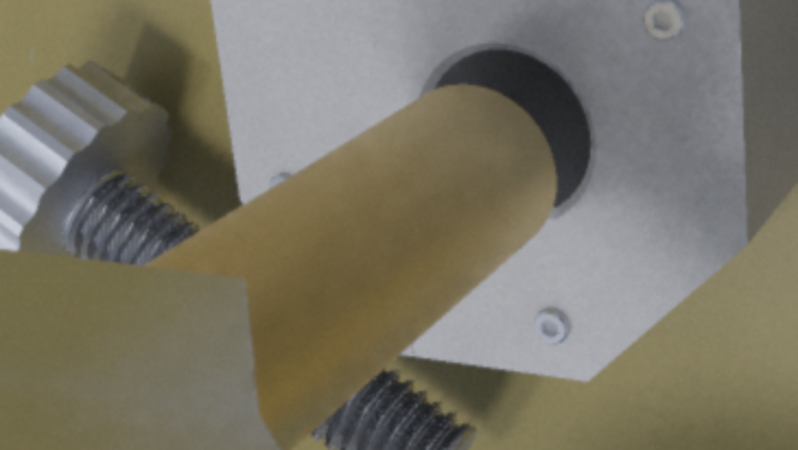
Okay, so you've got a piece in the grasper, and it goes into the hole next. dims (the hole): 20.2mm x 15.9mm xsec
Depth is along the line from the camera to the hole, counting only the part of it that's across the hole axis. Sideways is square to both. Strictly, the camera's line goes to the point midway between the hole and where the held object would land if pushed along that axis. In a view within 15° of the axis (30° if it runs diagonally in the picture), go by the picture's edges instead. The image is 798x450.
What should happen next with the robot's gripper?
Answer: Move the piece 0.9 mm up in the image and 1.6 mm towards the camera. Then guide it straight in.

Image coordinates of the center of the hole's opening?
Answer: (502, 137)

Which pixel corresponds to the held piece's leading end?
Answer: (471, 171)

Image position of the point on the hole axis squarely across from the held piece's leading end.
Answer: (476, 157)

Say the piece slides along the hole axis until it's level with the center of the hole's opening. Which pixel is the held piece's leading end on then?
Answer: (498, 150)
